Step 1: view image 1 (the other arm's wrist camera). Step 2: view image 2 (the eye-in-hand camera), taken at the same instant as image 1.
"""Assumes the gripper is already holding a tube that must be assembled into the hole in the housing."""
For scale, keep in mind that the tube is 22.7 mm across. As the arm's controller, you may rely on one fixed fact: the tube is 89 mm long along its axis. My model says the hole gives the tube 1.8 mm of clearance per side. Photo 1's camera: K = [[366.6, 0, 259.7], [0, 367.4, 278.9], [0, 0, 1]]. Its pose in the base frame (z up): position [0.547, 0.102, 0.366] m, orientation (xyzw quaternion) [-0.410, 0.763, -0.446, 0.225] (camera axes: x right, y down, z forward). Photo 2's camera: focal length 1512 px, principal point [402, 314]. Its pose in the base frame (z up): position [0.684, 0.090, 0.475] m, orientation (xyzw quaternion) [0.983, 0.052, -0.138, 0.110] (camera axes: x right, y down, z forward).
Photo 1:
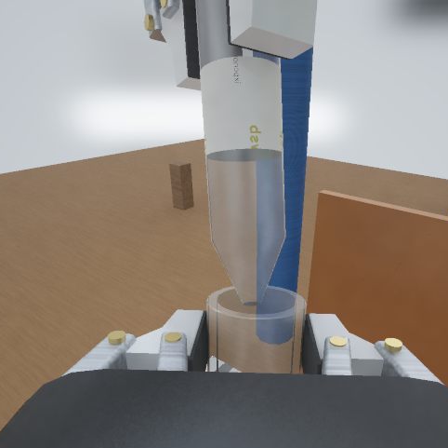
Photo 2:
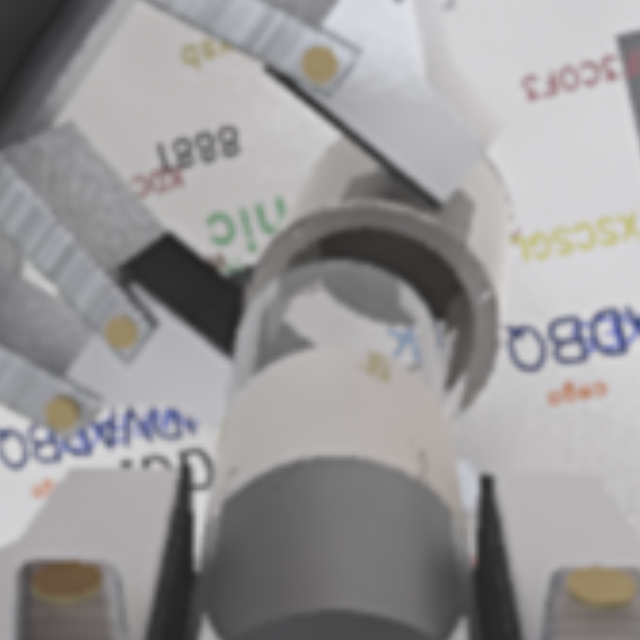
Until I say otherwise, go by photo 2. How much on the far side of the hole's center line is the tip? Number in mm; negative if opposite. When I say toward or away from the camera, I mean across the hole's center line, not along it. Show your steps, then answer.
Photo 2: tip at [338, 291], hole at [370, 327]
Photo 1: tip at [251, 303], hole at [256, 299]
Let g be the gap along the axis, d the offset away from photo 2's camera, and s the offset to the right in photo 2
s ≈ -5.3 mm
In photo 2 it looks -2.9 mm out along the axis: 0.38 g + 0.92 d + 0.03 s = -2.9
In photo 1 it looks -1.5 mm out along the axis: 0.94 g + 0.1 d + 0.32 s = -1.5
Solving: g = 0.5 mm, d = -3.2 mm
=> -3.2

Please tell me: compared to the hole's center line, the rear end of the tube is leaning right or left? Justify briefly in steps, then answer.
Tip at [338, 291]
50 mm back along its center line: [336, 482]
If it were straight, that would be at [261, 475]
The difference has a component of 72.3 px right
At about 10.76 px/mm, that's 72.3 / 10.76 = 6.7 mm
Its rear end leans asin(6.7 / 50) = 8° that way, so its tip points left
=> right

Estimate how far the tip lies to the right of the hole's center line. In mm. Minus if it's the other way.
-5.3
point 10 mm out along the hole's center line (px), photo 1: [257, 269]
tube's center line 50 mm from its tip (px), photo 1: [243, 136]
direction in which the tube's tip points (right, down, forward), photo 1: [0.04, 0.98, 0.17]
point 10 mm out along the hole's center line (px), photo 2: [359, 358]
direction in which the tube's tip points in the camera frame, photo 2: [-0.03, -0.37, 0.93]
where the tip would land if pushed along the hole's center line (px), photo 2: [339, 290]
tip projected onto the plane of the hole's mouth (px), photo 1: [251, 305]
